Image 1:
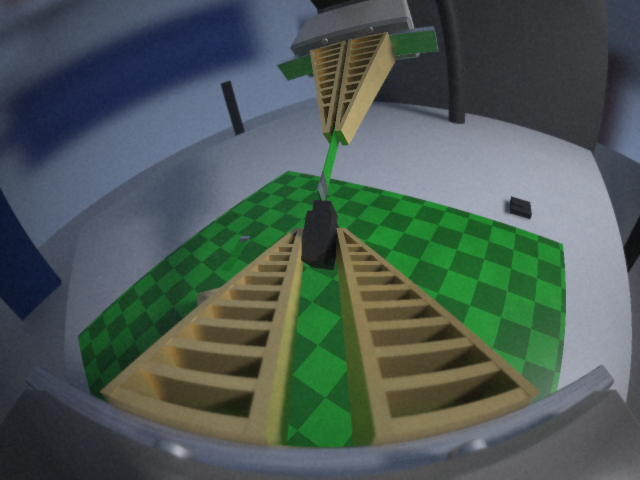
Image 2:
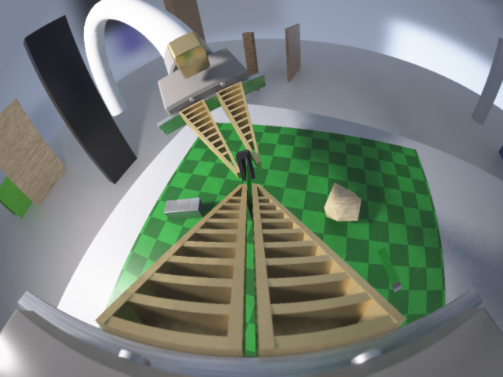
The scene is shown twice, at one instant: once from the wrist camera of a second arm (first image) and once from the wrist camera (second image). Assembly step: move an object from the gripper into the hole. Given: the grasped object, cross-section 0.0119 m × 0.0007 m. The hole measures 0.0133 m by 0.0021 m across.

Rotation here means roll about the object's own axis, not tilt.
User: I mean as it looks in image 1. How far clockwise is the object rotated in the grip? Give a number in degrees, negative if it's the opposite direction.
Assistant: 13
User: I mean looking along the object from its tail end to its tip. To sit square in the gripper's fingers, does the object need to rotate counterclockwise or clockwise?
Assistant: Clockwise
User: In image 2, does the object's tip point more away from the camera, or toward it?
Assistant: Away
